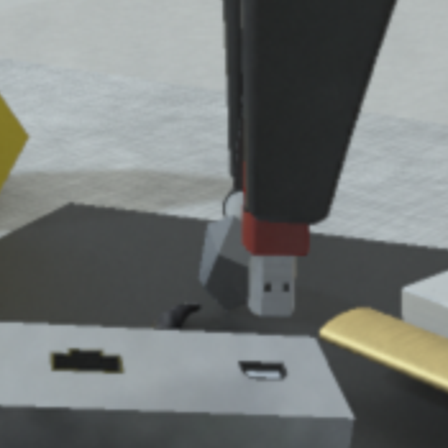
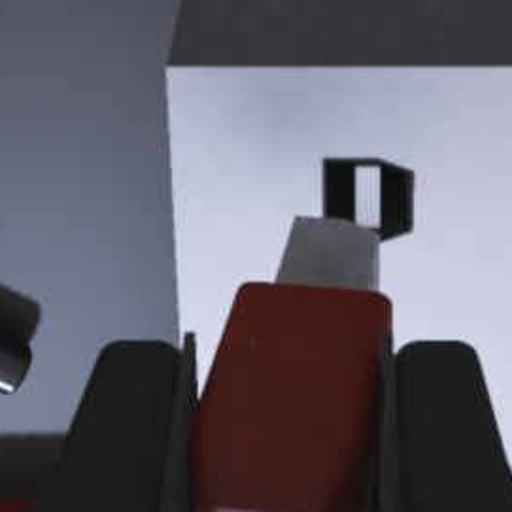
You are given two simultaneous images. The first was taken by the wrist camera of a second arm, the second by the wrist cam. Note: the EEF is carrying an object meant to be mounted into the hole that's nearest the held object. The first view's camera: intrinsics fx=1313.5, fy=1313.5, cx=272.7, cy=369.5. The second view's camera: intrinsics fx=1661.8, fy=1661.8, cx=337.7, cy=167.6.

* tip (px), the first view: (272, 312)
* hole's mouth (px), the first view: (263, 370)
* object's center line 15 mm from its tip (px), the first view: (275, 234)
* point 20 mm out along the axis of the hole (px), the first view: (276, 273)
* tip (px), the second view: (338, 256)
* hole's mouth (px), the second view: (368, 201)
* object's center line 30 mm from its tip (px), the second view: (276, 490)
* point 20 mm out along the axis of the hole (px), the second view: (372, 319)
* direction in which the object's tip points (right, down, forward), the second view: [0.15, -0.51, 0.85]
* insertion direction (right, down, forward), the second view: [0.00, -0.46, 0.89]
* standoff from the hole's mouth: 11.1 mm
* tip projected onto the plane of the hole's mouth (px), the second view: (338, 194)
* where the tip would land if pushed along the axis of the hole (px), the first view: (265, 365)
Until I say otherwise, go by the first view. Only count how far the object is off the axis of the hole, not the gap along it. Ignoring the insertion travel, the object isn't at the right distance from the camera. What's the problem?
It's too far from the camera.
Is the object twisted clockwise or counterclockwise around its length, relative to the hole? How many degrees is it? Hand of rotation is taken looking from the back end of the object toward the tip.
0 degrees
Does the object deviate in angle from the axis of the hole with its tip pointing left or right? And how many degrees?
right, 5 degrees
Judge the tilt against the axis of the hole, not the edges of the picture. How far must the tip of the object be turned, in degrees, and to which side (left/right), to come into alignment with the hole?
5 degrees, left
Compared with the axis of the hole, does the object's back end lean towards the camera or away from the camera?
away
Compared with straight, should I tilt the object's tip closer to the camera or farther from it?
Farther from the camera.
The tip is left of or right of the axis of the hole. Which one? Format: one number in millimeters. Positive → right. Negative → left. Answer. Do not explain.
+0.2
